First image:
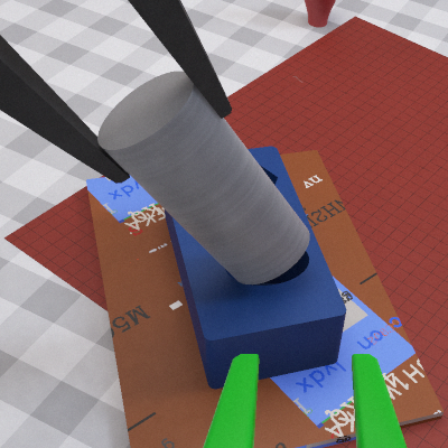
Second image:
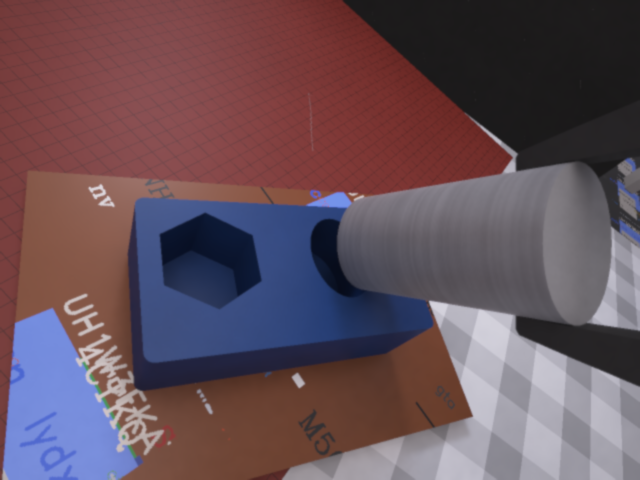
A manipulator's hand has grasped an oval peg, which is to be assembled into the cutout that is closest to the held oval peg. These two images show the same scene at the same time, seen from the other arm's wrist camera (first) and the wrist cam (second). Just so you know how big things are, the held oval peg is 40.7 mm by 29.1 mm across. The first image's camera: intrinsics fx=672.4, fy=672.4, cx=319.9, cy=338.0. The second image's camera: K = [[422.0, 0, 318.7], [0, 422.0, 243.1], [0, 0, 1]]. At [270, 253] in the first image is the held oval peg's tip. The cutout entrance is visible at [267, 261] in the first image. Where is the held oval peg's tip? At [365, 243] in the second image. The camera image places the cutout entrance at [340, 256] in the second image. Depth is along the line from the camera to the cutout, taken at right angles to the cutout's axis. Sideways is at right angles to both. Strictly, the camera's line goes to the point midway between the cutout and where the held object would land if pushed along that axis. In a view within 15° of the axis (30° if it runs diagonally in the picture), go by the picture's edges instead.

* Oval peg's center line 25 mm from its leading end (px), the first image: [243, 221]
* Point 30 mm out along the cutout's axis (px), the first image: [268, 214]
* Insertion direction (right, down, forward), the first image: [-0.08, 0.61, 0.79]
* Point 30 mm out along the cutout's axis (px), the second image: [374, 220]
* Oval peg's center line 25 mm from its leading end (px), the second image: [402, 243]
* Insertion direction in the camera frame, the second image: [-0.42, 0.50, 0.76]
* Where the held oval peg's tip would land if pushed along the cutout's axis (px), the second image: [352, 256]
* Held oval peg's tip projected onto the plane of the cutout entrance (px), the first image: [270, 271]
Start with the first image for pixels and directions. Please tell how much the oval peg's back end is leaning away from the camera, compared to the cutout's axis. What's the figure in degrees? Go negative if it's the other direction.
-9
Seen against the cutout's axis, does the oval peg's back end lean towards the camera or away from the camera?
Towards
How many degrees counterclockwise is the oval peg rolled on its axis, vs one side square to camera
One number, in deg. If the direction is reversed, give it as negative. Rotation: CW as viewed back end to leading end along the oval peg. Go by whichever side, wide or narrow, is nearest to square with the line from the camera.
-15
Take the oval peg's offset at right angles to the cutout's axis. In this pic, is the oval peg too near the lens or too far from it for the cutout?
Too near
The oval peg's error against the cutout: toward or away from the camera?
Toward
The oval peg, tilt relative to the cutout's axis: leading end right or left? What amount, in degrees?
29 degrees right
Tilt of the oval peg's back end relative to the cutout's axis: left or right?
Left
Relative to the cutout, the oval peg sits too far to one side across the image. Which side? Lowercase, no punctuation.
right
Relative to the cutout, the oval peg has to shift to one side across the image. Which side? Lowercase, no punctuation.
left
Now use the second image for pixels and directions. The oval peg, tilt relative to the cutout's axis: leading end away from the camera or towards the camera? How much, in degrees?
20 degrees away
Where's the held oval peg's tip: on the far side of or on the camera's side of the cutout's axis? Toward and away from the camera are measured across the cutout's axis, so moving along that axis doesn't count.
Far side
